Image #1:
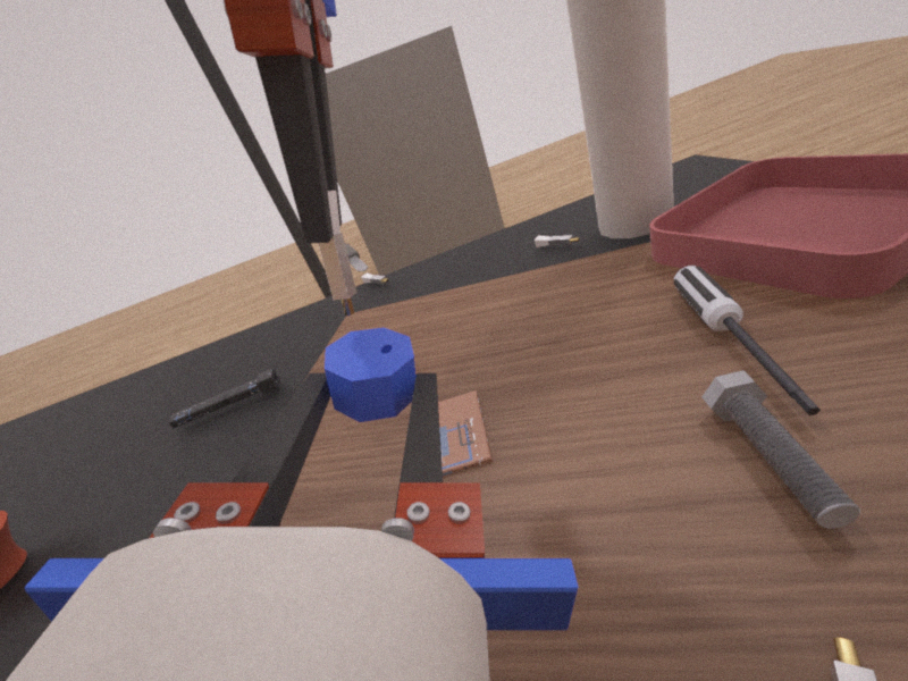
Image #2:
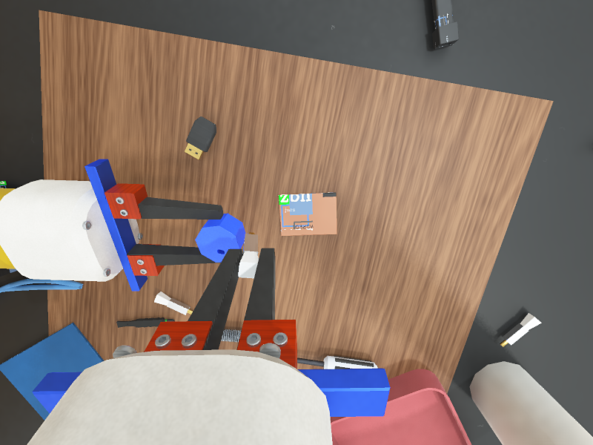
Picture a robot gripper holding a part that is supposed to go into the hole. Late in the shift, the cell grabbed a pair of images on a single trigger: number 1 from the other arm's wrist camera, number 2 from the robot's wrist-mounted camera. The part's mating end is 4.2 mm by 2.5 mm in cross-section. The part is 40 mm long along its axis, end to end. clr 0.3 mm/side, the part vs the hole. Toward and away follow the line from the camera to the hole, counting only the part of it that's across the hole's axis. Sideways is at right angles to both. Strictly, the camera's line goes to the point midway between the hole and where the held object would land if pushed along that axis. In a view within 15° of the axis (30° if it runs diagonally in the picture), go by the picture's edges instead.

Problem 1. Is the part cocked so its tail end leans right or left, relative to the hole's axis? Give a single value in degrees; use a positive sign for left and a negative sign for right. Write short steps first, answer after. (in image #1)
Tip at (349, 314)
20 mm back along its center line: (335, 257)
If it were straight, that would be at (340, 260)
The difference has a component of 5.0 px left
At about 3.16 px/mm, that's 5.0 / 3.16 = 1.6 mm
Its tail end leans asin(1.6 / 20) = 5° that way, so its tip points right
=> 5
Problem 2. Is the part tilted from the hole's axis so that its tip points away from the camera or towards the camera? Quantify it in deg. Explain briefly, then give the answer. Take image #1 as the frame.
If it were straight, the part would be seen about 61° from end-on
It's seen about 76° from end-on
Its tail end leans 76 - 61 = 15° away from the camera, so its tip points towards the camera
=> 15 degrees towards
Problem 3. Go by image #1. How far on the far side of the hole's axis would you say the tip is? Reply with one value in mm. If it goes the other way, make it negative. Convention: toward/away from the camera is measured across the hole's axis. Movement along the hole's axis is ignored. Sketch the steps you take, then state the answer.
Image #1: tip at (349, 314), hole at (386, 348)
Image #2: tip at (251, 234), hole at (220, 252)
Let g be the gap along the axis, d the offset away from image #1's camera, and s the offset to the right in image #1
s ≈ -9.8 mm
In image #1 it looks 13.5 mm out along the axis: 0.83 g + 0.56 d + 0.03 s = 13.5
In image #2 it looks -17.2 mm out along the axis: 0.66 g - 0.52 d + 0.54 s = -17.2
Solving: g = 0.6 mm, d = 23.7 mm
=> 23.7
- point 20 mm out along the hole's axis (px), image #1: (378, 290)
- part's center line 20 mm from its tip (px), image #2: (250, 249)
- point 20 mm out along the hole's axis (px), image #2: (208, 272)
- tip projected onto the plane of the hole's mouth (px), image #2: (251, 233)
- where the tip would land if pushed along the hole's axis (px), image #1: (350, 315)
